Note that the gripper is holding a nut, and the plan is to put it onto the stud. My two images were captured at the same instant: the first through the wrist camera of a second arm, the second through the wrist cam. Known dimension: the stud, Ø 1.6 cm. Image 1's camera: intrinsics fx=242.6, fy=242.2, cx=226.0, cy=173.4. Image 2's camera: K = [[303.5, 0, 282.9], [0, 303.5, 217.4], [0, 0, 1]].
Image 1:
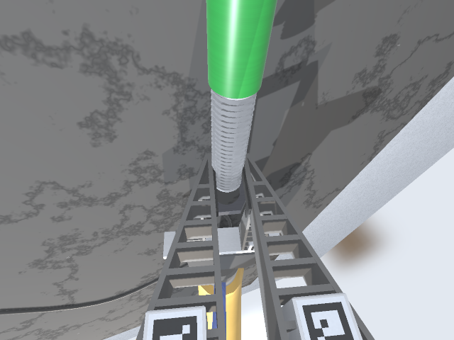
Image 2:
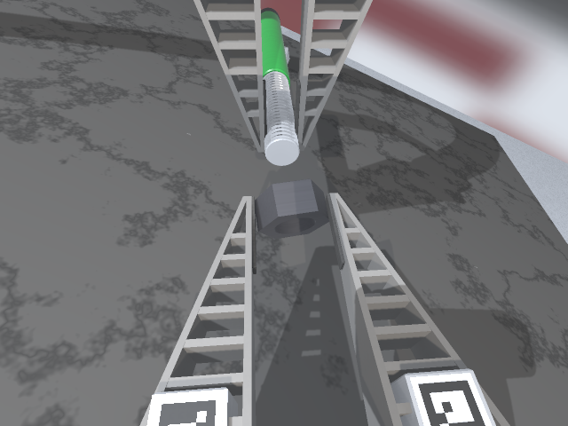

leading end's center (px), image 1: (226, 191)
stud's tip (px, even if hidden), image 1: (226, 180)
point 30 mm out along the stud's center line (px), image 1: (224, 205)
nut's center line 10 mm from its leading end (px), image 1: (227, 194)
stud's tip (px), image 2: (282, 153)
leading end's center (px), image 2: (288, 195)
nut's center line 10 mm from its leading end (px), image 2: (293, 217)
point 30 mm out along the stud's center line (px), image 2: (287, 204)
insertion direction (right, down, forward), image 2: [-0.07, -0.78, 0.62]
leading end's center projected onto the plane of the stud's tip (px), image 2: (284, 162)
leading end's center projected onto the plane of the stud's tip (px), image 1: (228, 172)
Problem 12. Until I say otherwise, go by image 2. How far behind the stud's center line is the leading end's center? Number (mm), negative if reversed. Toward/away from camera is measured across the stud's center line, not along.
+5
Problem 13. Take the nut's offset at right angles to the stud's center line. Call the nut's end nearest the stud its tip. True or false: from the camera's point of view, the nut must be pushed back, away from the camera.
False
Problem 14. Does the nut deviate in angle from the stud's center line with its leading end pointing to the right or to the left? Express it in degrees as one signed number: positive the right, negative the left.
-4.9
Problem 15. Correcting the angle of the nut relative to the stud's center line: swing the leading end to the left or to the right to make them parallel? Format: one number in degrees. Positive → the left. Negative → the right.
-4.9
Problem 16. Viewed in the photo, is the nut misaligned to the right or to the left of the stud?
Right
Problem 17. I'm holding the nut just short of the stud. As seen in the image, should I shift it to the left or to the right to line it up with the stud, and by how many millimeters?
To the left, 1 mm
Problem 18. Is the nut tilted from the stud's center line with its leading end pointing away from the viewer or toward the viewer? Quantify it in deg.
17.3° toward
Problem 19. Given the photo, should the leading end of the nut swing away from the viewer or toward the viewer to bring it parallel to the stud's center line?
away
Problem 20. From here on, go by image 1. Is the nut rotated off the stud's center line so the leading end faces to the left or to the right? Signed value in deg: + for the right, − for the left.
-4.0
